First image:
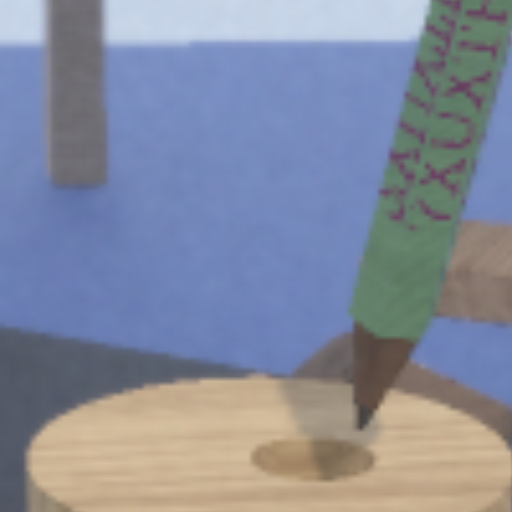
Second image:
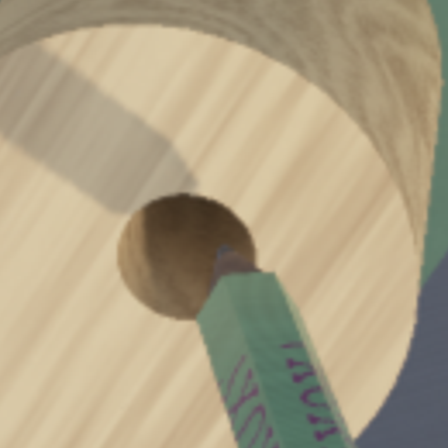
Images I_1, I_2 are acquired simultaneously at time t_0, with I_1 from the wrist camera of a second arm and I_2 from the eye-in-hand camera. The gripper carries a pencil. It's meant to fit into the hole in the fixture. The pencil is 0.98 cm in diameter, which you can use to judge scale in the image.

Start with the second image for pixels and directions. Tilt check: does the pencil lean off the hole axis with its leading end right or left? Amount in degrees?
Left, 16°

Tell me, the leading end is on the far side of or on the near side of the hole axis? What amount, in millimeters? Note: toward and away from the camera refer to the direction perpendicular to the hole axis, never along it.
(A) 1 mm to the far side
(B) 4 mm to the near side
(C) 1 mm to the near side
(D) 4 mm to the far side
B

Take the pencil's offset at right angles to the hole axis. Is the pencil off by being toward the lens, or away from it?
Toward the lens, 4 mm.

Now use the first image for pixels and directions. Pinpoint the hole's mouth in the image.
[313, 458]

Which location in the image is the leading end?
[359, 428]

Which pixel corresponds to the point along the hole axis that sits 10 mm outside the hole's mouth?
[315, 374]

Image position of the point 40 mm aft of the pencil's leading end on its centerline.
[448, 106]

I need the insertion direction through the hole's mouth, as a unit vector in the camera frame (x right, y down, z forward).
[-0.02, 0.95, 0.31]

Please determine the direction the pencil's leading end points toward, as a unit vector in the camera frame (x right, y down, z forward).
[-0.22, 0.85, 0.48]

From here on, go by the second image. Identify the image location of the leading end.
[224, 249]

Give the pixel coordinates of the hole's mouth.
[186, 257]

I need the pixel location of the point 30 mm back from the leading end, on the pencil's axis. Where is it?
[276, 393]

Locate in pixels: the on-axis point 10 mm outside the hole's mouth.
[172, 302]

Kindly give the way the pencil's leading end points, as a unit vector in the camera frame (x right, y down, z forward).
[-0.29, -0.29, 0.91]

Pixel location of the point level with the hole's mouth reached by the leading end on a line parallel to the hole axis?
[229, 232]

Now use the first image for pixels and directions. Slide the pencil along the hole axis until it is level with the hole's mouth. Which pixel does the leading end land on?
[358, 462]
